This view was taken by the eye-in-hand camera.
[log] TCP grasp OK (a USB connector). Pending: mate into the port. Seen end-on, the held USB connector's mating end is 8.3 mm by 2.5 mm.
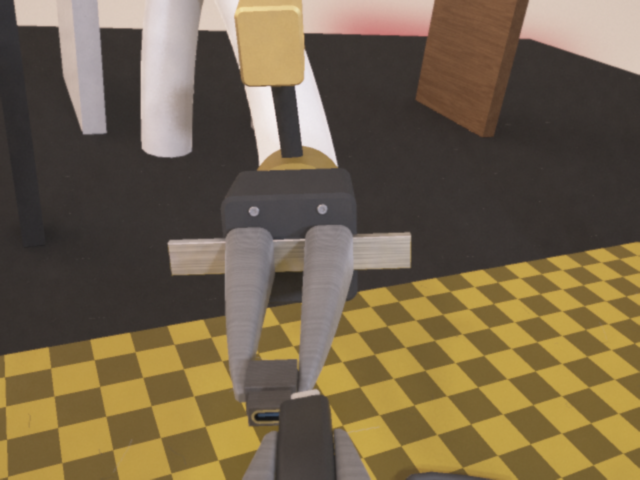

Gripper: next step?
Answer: Twist the USB connector 9° clockwise, as seen from its rear end. Shift the USB connector 10 mm left and 8 mm away from the camera. Then guide it straight in.
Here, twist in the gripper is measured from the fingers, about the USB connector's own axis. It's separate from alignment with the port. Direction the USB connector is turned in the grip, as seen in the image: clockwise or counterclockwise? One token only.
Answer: counterclockwise
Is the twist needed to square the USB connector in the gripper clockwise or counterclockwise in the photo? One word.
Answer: clockwise
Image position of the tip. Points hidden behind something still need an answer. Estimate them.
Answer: [305, 394]
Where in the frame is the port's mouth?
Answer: [269, 416]
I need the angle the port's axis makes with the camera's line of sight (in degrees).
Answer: 36°
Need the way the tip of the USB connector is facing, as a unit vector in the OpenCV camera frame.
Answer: [-0.03, -0.32, 0.95]
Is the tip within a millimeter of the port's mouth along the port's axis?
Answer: yes
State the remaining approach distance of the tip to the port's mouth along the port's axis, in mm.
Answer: 1 mm
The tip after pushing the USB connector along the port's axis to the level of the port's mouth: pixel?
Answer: [305, 393]
